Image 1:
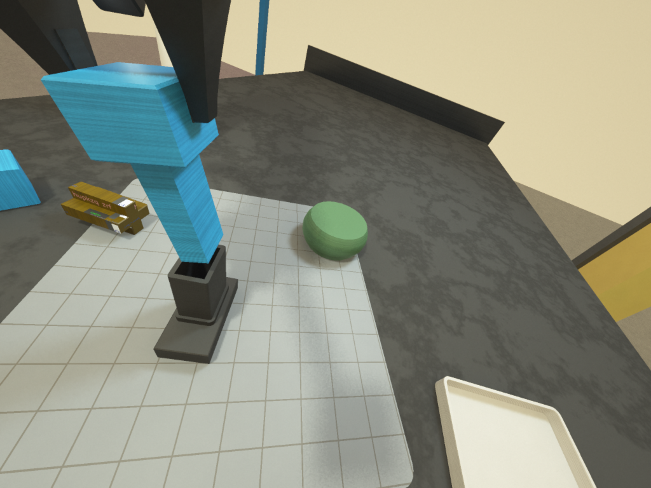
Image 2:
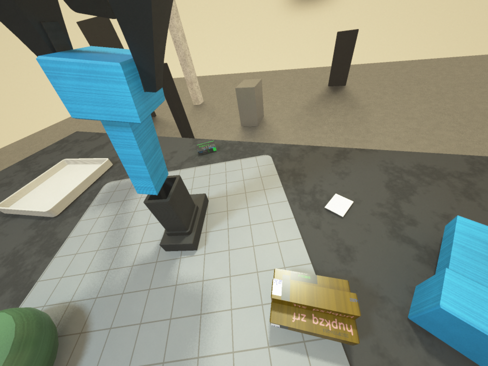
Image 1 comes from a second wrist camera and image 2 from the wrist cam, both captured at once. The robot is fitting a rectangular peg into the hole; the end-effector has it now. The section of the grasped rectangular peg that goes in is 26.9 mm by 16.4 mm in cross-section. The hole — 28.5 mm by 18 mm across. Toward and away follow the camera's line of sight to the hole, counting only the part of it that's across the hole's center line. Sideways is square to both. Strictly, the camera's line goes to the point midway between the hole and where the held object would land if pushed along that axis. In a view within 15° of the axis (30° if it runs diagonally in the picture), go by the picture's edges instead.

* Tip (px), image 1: (203, 247)
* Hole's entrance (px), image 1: (199, 259)
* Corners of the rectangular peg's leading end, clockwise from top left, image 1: (199, 232), (223, 234), (208, 263), (181, 261)
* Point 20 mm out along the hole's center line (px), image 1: (196, 238)
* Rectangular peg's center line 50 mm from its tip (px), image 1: (175, 177)
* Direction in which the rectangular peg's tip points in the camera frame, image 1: [-0.07, 0.72, 0.69]
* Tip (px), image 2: (154, 183)
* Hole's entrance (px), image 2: (162, 188)
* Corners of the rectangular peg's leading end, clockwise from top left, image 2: (150, 172), (168, 174), (157, 195), (137, 193)
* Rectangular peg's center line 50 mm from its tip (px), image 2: (133, 131)
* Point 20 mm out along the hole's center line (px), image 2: (152, 171)
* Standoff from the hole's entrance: 10 mm
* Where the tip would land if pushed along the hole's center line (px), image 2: (159, 190)
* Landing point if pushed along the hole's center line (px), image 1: (204, 257)

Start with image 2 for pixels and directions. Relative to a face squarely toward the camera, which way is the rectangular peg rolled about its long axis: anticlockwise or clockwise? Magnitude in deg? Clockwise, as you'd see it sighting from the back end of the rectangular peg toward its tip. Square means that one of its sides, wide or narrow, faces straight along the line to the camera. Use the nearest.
Clockwise, 34°

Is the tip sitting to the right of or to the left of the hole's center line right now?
Left

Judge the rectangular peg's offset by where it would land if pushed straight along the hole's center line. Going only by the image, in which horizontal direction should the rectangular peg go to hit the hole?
Rightward

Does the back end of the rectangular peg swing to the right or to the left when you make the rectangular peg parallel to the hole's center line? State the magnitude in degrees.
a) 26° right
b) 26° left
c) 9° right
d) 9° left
d

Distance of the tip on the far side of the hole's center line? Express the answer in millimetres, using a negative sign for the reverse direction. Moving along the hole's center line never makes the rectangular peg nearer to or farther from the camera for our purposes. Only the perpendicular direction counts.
-1

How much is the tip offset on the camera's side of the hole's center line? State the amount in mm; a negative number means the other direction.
1

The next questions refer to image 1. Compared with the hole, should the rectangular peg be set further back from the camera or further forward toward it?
Further forward

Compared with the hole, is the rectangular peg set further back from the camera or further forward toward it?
Further back
